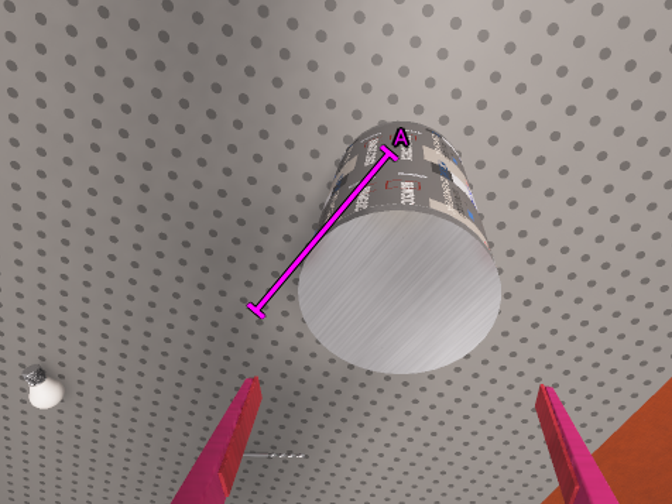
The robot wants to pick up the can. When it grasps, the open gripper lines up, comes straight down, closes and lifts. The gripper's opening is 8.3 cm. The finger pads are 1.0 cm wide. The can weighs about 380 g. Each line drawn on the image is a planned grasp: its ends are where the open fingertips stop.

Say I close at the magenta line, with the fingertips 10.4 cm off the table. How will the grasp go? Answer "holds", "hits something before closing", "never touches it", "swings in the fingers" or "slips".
slips
